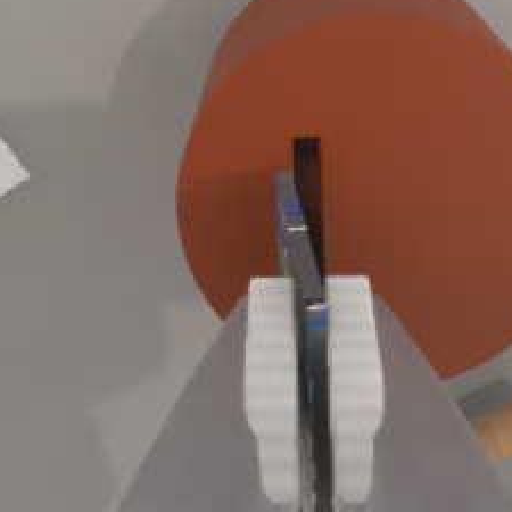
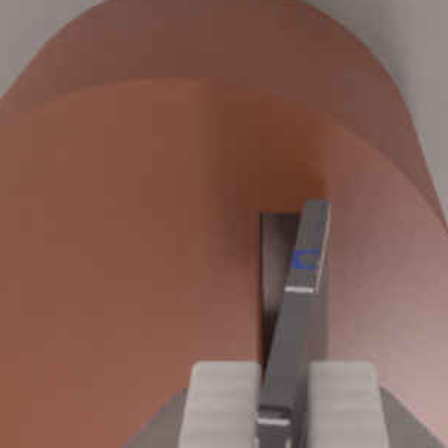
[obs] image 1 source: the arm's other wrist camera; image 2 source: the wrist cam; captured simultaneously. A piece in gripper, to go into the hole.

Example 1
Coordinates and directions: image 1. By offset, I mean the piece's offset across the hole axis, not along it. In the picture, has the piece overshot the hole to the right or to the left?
It has overshot to the left.
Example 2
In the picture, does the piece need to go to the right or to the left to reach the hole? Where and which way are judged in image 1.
It needs to go to the right.
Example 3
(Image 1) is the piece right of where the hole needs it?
no
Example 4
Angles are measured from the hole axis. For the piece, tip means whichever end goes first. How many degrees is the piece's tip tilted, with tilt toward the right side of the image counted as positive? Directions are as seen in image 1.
-6.7°
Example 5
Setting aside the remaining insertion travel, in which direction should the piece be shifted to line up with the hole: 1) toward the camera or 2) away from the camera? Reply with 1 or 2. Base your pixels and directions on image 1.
1
